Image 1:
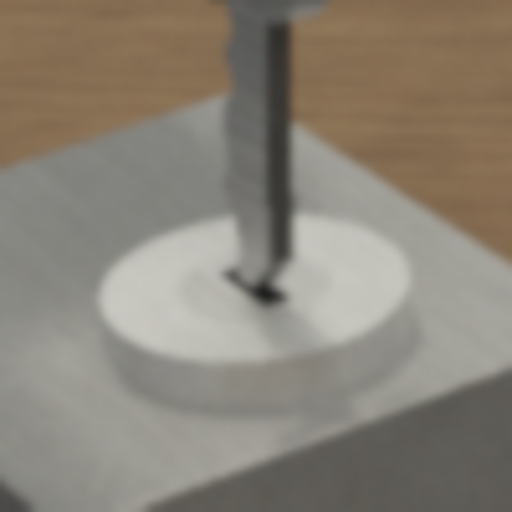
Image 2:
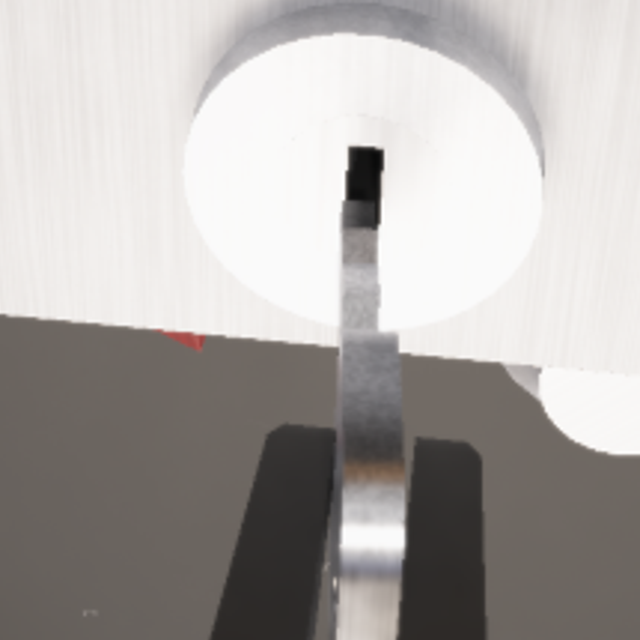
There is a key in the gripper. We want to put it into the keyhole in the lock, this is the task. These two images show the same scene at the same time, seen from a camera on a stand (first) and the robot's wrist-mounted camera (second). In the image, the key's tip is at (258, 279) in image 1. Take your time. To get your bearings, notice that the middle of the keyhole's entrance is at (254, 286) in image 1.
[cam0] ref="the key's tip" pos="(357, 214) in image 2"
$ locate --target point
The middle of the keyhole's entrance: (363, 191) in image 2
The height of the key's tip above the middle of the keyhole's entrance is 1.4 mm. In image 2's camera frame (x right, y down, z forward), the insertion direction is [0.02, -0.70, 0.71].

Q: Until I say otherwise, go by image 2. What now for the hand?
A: Tilt the key's back end 5° left and 4° away from the camera, pivoting on its leading end. Shift the key 1.4 mm towards the camera. Then slide it straight in.
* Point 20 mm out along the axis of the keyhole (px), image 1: (241, 95)
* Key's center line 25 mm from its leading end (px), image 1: (254, 27)
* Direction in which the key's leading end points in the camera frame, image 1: [0.00, 0.98, 0.18]
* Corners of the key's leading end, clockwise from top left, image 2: (340, 200), (375, 201), (373, 228), (339, 227)
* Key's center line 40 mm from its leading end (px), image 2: (363, 542)
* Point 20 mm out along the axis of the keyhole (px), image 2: (339, 349)
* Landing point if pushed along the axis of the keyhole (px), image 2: (358, 204)
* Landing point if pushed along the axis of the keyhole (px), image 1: (259, 292)
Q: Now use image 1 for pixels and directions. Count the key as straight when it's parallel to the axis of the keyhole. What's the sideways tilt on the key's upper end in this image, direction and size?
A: Right, 3°
